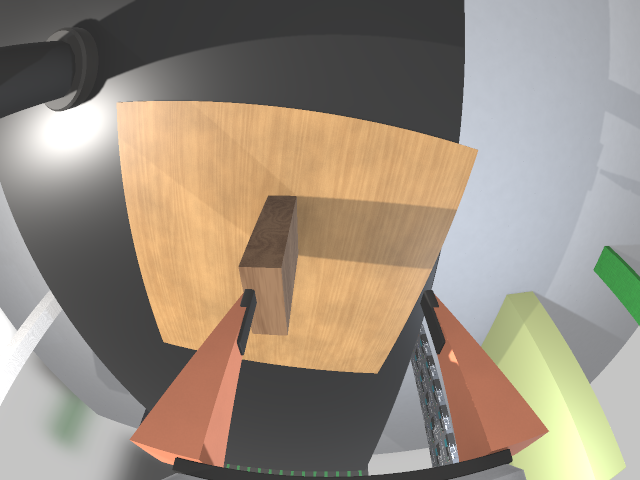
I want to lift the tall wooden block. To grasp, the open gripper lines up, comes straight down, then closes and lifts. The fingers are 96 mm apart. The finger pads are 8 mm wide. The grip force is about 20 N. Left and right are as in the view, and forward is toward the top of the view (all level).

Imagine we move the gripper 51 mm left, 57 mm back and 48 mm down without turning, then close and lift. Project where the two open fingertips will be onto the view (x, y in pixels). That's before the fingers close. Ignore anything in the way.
[217, 303] and [330, 308]

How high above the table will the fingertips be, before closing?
78 mm

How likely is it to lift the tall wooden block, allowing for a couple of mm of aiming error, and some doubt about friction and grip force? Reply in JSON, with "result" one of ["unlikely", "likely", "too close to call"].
{"result": "likely"}

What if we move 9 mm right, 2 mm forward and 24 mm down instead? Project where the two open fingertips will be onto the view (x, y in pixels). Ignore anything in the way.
[276, 268] and [425, 269]

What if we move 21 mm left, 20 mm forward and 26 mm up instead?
[198, 299] and [402, 304]

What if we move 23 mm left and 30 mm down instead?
[231, 263] and [376, 265]

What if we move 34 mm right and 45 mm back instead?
[316, 345] and [451, 339]

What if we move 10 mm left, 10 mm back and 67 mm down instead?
[262, 245] and [384, 246]

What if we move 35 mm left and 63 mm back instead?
[222, 354] and [353, 360]

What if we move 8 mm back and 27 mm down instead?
[265, 276] and [408, 278]

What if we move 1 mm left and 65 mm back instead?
[268, 359] and [399, 360]
